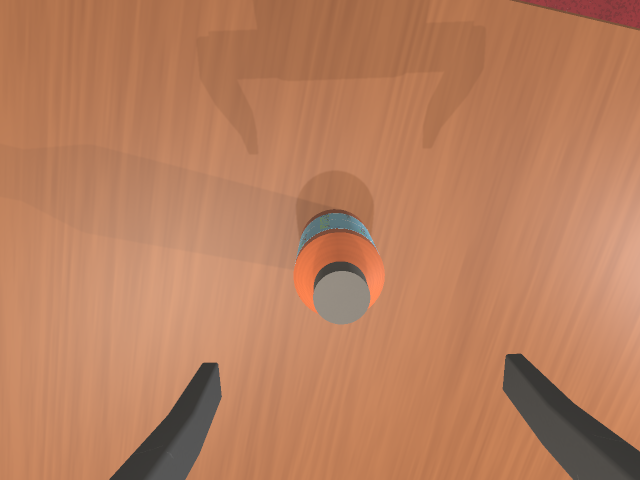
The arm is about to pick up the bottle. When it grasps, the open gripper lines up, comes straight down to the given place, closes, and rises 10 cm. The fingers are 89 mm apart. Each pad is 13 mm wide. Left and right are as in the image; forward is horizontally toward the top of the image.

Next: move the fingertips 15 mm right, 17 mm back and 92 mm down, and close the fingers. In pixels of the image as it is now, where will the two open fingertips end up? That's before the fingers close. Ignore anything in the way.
[289, 309] and [453, 304]

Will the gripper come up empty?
Yes

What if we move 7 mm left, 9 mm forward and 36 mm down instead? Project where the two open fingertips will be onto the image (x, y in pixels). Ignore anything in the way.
[223, 306] and [448, 299]

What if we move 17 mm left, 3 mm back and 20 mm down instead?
[187, 354] and [431, 347]

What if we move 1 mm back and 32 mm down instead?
[240, 335] and [467, 328]
